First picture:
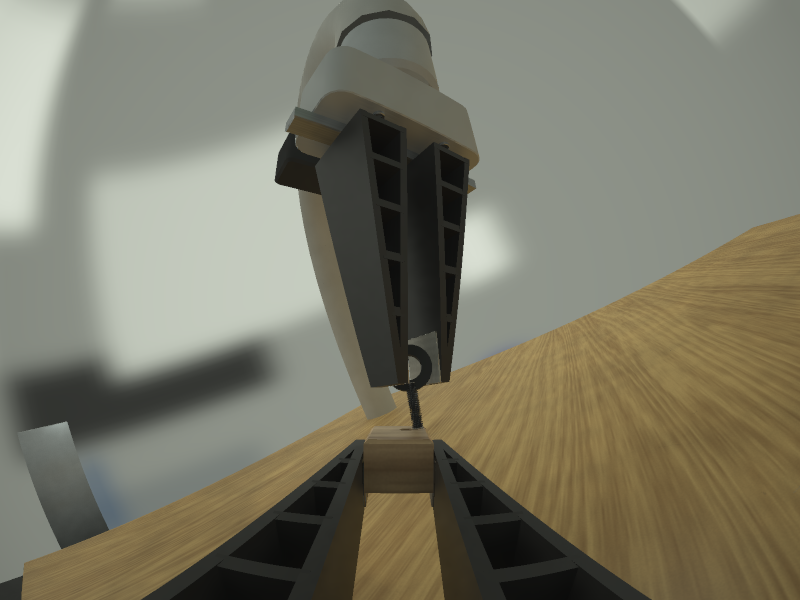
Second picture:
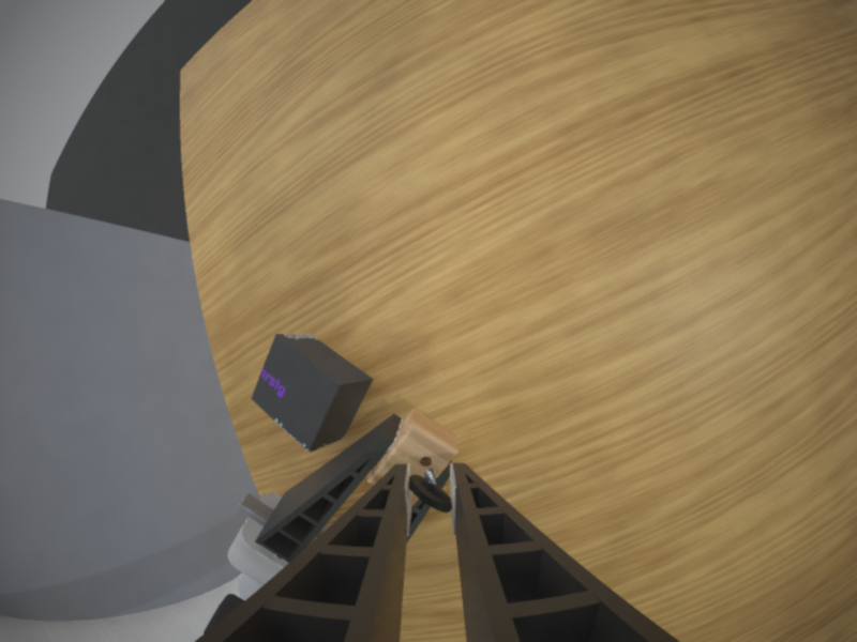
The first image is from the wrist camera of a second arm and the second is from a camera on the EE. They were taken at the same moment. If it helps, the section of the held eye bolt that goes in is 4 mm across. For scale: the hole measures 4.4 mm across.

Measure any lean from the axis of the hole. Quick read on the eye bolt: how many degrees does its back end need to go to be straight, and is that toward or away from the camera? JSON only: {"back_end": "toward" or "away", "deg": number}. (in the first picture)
{"back_end": "toward", "deg": 11.4}
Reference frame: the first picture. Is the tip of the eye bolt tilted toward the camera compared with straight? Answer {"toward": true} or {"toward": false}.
{"toward": true}
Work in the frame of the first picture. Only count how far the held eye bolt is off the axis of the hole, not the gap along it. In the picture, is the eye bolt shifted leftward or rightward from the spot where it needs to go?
It's shifted rightward.
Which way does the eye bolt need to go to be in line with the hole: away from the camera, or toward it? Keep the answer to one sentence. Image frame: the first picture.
It needs to go away from the camera.
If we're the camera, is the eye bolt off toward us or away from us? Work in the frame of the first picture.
toward us
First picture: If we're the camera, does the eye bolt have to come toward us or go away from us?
away from us
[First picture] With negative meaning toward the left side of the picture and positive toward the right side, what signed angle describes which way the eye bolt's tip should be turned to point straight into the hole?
-9.0°
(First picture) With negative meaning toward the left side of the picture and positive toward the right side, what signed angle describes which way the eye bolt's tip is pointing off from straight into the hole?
+9.0°
